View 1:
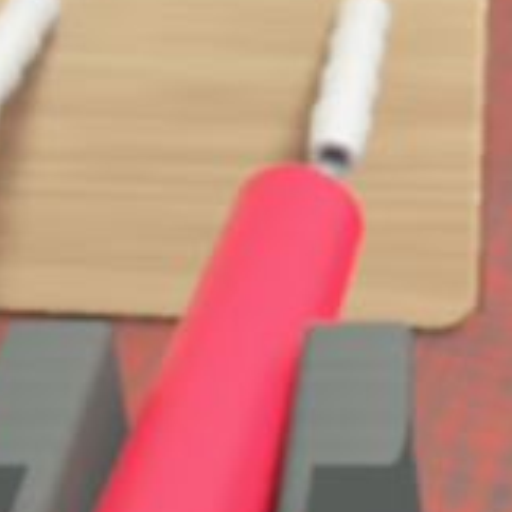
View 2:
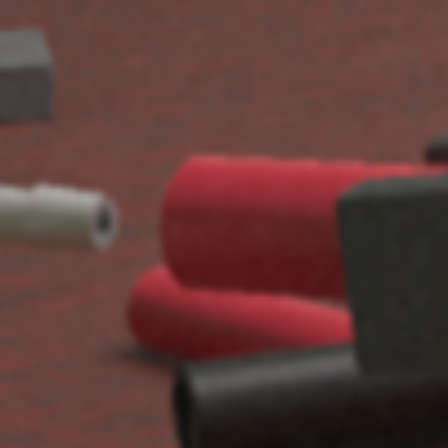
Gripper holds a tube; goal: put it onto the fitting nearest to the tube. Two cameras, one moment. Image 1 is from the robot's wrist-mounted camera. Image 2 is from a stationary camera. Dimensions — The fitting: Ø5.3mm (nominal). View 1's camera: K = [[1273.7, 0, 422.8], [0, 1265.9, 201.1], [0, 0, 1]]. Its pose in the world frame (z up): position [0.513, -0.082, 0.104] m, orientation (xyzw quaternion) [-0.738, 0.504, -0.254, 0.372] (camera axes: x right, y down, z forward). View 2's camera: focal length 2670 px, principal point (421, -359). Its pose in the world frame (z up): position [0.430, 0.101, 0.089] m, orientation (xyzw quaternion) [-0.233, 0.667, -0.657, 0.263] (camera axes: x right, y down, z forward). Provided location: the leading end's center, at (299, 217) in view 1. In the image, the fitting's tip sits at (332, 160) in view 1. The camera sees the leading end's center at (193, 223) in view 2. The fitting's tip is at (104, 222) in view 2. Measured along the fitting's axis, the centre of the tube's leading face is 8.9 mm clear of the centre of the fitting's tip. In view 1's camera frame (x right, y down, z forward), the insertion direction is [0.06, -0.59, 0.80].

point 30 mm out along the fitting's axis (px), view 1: (276, 422)
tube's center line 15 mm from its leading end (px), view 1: (251, 347)
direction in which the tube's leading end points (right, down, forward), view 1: [0.14, -0.58, 0.80]
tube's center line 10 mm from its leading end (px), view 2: (303, 230)
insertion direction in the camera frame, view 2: [-0.92, 0.04, 0.40]
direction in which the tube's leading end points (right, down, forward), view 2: [-0.88, 0.05, 0.46]
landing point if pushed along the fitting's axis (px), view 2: (94, 218)
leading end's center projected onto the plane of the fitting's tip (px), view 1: (314, 152)
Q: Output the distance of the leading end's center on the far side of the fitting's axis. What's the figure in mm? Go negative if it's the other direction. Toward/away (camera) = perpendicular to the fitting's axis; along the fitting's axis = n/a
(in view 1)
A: -0.3
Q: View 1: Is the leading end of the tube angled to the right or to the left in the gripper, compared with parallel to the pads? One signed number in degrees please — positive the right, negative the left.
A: 8
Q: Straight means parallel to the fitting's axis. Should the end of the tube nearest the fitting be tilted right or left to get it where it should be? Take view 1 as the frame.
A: left
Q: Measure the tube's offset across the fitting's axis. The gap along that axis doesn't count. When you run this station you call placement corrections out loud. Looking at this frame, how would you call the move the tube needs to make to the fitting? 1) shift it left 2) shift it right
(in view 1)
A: 2
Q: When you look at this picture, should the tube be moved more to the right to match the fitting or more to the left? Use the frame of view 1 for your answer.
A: right
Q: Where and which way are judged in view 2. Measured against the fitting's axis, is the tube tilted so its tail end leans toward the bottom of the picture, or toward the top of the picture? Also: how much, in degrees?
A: 1 degree down
